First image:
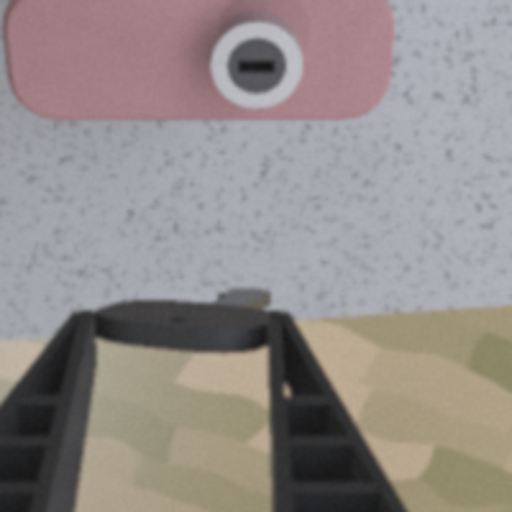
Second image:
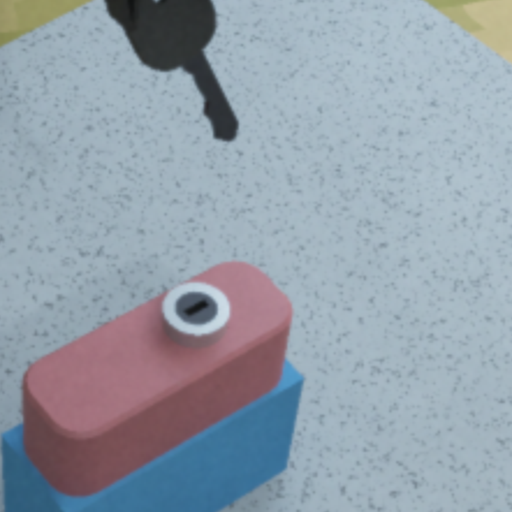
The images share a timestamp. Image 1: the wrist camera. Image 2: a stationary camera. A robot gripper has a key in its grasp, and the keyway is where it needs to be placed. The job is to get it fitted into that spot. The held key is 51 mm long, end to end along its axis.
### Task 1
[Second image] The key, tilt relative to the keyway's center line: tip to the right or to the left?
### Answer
Right
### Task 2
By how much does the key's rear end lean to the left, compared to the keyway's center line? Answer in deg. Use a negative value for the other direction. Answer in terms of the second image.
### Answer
29
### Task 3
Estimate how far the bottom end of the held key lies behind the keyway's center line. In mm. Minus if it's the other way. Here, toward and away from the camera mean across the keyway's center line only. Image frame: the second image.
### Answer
-7.1
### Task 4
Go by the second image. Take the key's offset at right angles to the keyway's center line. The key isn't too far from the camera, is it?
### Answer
No, it isn't.
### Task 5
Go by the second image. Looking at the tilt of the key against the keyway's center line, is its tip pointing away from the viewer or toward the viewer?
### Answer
Toward
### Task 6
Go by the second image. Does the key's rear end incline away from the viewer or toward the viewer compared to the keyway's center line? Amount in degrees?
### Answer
11 degrees away
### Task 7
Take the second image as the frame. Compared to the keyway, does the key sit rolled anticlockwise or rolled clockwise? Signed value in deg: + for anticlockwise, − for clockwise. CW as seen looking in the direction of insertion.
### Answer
0
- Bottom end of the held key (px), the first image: x=253, y=294
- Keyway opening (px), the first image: x=256, y=66
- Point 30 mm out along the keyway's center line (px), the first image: x=258, y=123
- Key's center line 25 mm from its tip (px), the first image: x=214, y=312
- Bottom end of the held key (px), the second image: x=230, y=138
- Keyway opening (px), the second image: x=196, y=308
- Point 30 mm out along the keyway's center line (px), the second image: x=203, y=244
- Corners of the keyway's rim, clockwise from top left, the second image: x=182, y=310, x=204, y=299, x=210, y=305, x=188, y=317
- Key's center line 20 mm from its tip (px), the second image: x=200, y=79
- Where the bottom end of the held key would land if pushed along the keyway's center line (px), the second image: x=208, y=327
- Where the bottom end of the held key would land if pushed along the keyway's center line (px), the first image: x=250, y=99
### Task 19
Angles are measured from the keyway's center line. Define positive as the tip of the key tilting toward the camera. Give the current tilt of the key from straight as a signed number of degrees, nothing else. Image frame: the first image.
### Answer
-28
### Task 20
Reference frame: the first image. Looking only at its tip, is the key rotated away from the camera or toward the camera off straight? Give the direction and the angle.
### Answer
Away from the camera, 28°
